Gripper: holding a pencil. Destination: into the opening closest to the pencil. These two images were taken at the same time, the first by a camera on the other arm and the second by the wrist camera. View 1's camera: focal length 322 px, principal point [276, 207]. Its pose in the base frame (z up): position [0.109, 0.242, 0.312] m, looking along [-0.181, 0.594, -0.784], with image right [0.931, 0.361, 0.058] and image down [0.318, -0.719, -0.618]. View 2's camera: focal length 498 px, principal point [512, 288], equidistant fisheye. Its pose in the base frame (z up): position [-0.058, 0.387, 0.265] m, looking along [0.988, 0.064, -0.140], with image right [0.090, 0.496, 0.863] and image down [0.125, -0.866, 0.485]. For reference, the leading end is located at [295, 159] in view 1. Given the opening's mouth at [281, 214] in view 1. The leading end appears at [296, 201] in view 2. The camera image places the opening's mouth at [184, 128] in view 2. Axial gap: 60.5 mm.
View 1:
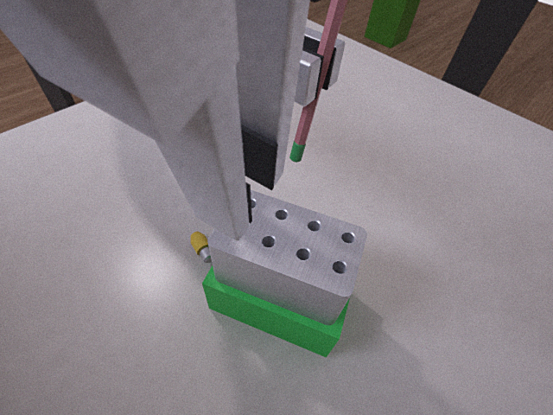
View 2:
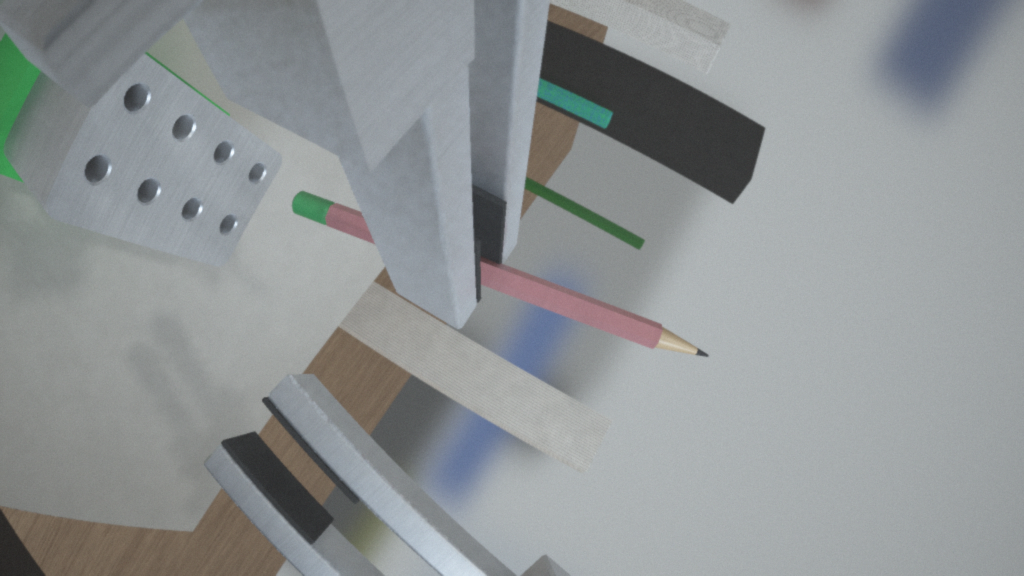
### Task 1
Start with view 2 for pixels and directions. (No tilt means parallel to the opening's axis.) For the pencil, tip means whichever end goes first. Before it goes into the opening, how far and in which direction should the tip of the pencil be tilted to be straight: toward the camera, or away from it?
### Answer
4° away from the camera
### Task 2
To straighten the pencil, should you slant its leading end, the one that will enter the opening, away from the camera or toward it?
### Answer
away
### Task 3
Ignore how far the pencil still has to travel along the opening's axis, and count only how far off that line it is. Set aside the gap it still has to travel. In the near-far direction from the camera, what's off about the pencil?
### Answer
It's too far from the camera.
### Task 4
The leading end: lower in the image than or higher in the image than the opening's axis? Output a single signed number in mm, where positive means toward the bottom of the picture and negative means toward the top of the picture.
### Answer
1
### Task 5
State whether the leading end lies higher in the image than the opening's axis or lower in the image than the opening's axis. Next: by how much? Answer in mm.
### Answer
1 mm lower
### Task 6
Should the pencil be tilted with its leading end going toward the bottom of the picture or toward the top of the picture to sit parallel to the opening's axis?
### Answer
up
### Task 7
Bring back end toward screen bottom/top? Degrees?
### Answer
Toward screen bottom, 9°
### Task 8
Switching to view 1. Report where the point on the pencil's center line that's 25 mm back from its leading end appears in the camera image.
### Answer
[305, 124]
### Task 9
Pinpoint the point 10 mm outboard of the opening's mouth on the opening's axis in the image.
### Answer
[282, 206]
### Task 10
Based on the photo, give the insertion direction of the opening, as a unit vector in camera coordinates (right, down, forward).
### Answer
[-0.06, 0.62, 0.78]
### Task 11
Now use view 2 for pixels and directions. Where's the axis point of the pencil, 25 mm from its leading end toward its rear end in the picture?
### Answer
[364, 226]
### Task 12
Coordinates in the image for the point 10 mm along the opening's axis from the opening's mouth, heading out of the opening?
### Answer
[198, 136]
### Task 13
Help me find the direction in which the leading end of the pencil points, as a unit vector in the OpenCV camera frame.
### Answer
[-0.93, -0.35, 0.05]
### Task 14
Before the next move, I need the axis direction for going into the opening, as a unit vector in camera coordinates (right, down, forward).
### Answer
[-0.86, -0.48, 0.14]
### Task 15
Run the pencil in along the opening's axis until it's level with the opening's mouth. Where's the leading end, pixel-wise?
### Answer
[190, 136]
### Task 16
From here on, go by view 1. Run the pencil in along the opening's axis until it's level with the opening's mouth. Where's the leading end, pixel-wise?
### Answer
[286, 217]
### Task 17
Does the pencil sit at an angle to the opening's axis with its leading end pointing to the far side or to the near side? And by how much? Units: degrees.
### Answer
8 deg to the near side
